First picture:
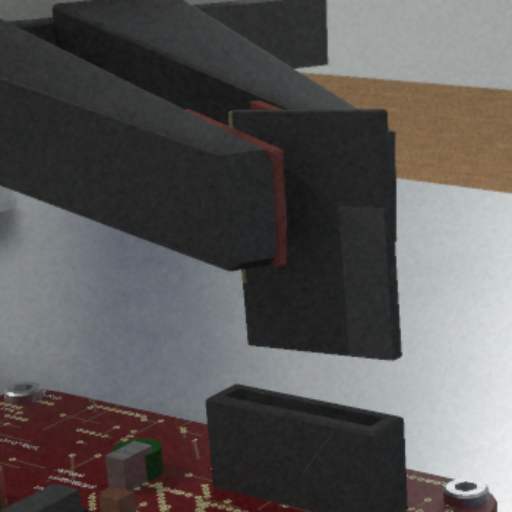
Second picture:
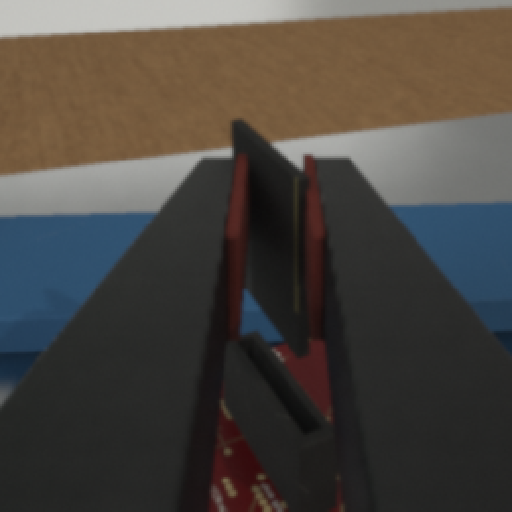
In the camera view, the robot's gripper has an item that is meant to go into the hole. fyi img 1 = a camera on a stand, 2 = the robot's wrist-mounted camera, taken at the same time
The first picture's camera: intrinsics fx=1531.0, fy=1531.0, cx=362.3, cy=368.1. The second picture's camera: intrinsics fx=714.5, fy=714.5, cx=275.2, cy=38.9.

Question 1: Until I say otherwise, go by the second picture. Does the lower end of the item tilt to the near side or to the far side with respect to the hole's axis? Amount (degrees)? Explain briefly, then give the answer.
Lower end at (270, 313)
30 mm back along its center line: (267, 157)
If it were straight, that would be at (272, 150)
The difference has a component of 5.9 px to the near side
At about 2.32 px/mm, that's 5.9 / 2.32 = 2.5 mm
Its back end leans asin(2.5 / 30) = 5° that way, so its lower end points to the far side
So: 5° to the far side

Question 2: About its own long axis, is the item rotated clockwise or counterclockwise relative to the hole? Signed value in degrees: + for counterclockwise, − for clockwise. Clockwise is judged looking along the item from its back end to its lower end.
0

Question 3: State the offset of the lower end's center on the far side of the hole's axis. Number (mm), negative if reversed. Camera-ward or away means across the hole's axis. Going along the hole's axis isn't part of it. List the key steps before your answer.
The second picture: lower end at (270, 313), hole at (276, 381)
The first picture: lower end at (322, 351), hole at (301, 406)
Let g be the gap along the axis, d the offset away from the second picture's camera, and s the offset to the right in the second picture
s ≈ -1.2 mm
In the second picture it looks 10.5 mm out along the axis: 0.79 g + 0.62 d = 10.5
In the first picture it looks 7.2 mm out along the axis: 0.93 g - 0.33 d - 0.15 s = 7.2
Solving: g = 9.3 mm, d = 5.0 mm
So: 5.0

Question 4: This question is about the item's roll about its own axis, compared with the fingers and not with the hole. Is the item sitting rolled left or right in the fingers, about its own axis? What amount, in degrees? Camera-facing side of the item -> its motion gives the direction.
27° right

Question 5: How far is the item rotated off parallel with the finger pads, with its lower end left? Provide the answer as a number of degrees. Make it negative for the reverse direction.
-1

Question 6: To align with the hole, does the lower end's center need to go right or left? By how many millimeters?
1.2 mm right

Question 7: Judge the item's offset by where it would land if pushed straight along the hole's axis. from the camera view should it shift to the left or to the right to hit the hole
to the right

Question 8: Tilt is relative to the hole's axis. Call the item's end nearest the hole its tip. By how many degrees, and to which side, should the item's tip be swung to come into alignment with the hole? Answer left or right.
2 degrees, left

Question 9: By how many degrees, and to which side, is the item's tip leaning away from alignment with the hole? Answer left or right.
2 degrees, right

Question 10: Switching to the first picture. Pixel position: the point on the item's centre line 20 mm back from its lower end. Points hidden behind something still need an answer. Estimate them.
(311, 203)

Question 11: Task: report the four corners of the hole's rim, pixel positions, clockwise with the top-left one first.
(223, 395), (238, 388), (384, 418), (371, 426)

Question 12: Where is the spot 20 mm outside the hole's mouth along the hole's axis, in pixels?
(292, 267)

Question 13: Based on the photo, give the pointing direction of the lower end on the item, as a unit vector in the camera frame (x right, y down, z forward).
[0.07, 0.97, 0.25]

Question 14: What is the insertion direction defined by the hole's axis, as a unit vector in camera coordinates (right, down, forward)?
[0.05, 0.94, 0.34]

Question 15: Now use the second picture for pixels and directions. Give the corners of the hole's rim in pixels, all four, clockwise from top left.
(236, 341), (253, 336), (323, 428), (304, 435)

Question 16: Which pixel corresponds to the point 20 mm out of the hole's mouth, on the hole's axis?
(278, 274)

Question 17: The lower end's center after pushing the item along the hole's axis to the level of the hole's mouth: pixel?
(269, 360)

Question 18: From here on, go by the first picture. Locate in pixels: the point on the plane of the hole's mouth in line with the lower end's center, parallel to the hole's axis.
(326, 416)
